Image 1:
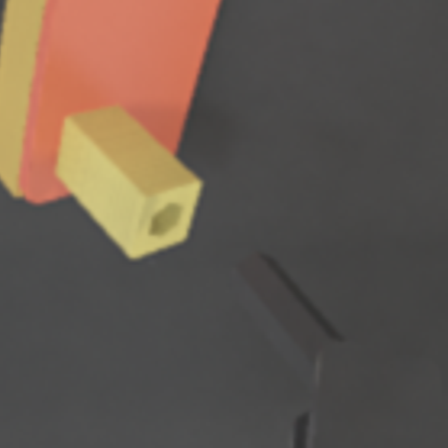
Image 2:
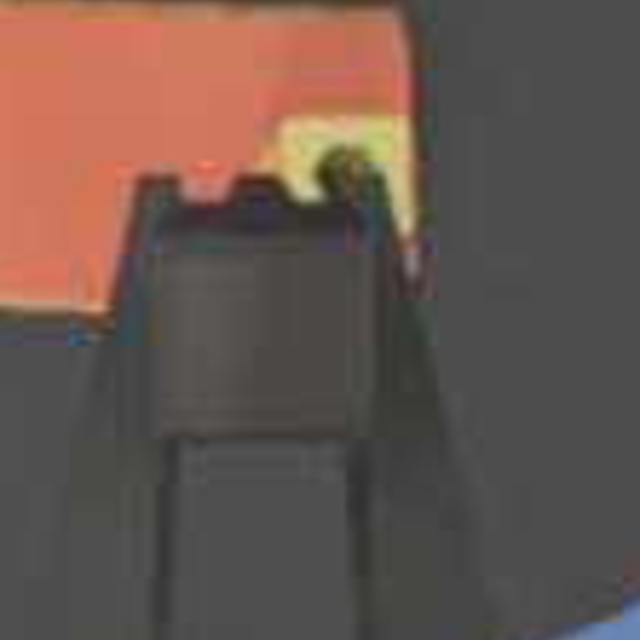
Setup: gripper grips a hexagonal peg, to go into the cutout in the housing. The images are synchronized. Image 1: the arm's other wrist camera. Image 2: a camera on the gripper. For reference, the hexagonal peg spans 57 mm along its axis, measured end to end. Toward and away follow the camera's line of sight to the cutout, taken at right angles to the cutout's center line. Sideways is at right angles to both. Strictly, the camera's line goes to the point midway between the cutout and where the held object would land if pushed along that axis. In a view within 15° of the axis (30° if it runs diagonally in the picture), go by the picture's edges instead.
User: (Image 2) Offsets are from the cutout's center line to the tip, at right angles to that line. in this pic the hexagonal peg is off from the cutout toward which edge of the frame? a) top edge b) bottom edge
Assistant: b

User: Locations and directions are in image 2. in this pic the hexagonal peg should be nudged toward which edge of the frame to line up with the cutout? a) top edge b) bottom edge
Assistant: a

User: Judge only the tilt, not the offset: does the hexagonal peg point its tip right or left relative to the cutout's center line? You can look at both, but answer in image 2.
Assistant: right

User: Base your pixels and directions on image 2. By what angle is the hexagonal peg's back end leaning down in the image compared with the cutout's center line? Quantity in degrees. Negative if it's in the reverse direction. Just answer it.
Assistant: 14.6

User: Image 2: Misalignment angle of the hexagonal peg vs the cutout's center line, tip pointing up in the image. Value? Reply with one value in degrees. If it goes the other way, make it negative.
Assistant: 14.6
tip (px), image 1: x=251, y=272
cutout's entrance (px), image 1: x=165, y=220
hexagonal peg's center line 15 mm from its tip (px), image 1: x=306, y=339
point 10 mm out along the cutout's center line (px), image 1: x=200, y=254
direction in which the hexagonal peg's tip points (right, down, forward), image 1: [-0.58, -0.50, 0.64]
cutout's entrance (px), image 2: x=347, y=175
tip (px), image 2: x=259, y=209
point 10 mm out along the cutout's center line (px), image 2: x=363, y=161
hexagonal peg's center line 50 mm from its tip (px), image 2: x=263, y=319
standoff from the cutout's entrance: 26 mm
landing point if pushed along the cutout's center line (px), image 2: x=233, y=239
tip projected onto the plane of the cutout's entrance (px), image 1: x=147, y=173
